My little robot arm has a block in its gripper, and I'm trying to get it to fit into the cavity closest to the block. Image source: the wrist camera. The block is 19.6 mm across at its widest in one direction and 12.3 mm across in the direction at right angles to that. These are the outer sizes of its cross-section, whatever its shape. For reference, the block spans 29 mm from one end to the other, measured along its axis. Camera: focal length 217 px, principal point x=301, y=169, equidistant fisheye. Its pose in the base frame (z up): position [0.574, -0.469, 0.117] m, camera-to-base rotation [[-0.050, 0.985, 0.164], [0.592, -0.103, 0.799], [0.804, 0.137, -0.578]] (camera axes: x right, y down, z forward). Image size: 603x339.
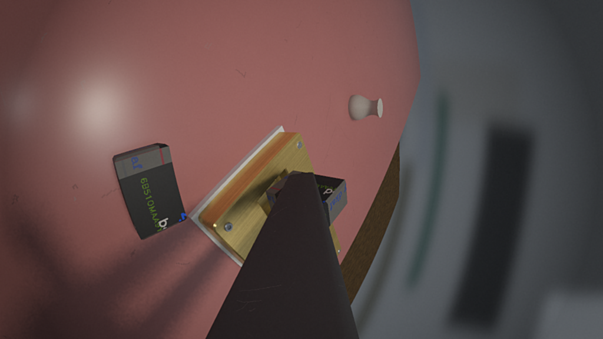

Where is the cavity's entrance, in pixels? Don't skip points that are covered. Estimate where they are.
x=278, y=194
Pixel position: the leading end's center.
x=281, y=191
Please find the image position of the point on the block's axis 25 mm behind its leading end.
x=328, y=203
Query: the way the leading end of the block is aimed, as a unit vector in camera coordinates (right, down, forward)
[-0.80, -0.14, 0.58]
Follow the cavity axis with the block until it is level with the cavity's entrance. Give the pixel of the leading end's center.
x=275, y=189
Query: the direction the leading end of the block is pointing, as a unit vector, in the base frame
[0.00, 0.00, -1.00]
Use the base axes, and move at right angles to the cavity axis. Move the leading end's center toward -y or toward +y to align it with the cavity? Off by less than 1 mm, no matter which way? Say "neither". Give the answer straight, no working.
+y
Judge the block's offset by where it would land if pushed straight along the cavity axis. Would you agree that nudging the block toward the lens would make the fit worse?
Yes
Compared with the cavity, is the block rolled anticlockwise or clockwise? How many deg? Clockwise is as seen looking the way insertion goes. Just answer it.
clockwise, 14.3 degrees
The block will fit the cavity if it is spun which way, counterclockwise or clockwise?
counterclockwise
